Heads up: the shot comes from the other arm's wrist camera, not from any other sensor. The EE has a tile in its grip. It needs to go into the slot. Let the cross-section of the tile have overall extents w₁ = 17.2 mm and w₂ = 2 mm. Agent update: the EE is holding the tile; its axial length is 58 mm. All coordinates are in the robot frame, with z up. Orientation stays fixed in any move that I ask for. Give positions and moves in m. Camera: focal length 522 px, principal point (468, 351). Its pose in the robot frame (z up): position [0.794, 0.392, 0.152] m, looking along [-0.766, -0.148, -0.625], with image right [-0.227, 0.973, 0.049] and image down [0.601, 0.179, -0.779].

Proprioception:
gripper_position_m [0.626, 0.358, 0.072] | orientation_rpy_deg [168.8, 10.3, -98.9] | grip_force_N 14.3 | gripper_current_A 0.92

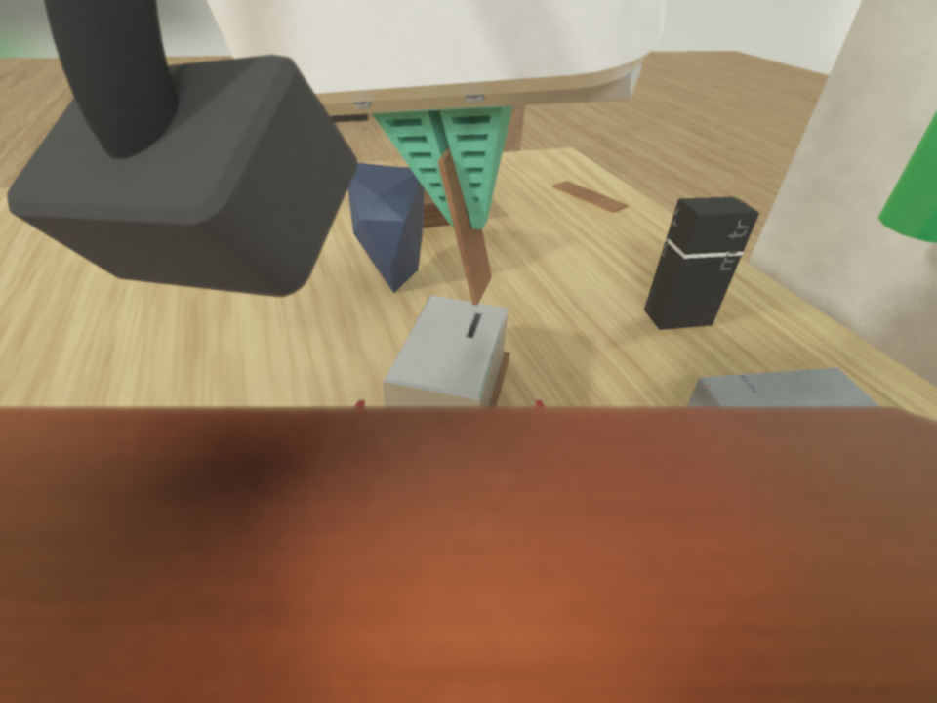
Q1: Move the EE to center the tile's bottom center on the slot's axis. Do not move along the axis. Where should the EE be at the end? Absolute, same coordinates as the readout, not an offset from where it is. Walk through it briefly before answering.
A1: Now at [0.626, 0.358, 0.072]
Move by [0.004, -0.002, 0.000]
x: 0.626 + 0.004 = 0.630
y: 0.358 - 0.002 = 0.356
z: 0.072 + 0.000 = 0.072
Final answer: [0.630, 0.356, 0.072]

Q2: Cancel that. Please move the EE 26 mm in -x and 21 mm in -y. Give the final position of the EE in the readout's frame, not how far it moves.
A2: [0.600, 0.337, 0.072]
